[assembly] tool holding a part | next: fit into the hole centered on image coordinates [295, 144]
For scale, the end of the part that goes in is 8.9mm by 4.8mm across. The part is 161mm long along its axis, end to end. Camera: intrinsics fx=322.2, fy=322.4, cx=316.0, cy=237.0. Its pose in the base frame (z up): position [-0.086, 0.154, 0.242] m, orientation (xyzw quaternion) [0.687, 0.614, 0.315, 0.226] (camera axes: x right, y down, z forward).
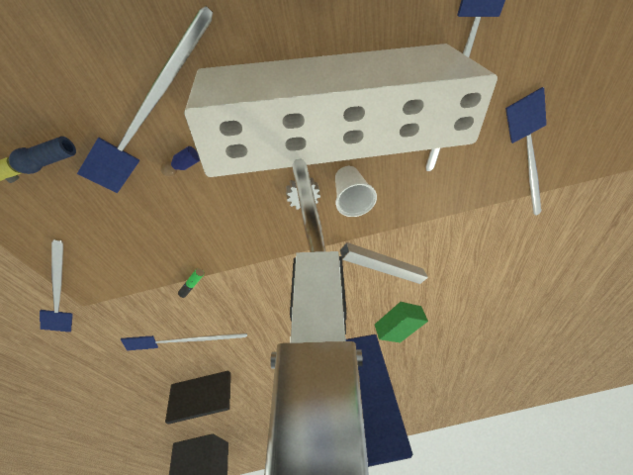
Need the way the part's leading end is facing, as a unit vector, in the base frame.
[-0.04, 0.00, -1.00]
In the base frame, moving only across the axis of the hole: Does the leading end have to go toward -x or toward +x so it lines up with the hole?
-x
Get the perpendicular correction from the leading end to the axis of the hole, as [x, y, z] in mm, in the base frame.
[-11.8, -0.6, 0.0]
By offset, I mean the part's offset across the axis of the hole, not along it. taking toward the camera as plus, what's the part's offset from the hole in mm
-11.8 mm
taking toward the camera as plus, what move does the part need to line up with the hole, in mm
+11.8 mm
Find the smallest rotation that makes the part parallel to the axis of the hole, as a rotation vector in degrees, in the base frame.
[0, -2, 0]
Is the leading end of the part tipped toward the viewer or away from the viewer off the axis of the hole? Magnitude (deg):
Toward, 2°
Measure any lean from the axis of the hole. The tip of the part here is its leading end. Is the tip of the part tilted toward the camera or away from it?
toward
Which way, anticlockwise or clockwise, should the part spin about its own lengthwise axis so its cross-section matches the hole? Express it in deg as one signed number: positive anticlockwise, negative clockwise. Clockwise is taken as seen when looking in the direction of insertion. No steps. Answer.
0
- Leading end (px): (298, 161)
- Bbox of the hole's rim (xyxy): [285, 136, 306, 150]
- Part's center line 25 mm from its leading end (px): (303, 185)
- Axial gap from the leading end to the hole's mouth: 0.2 mm
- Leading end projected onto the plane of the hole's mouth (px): (298, 160)
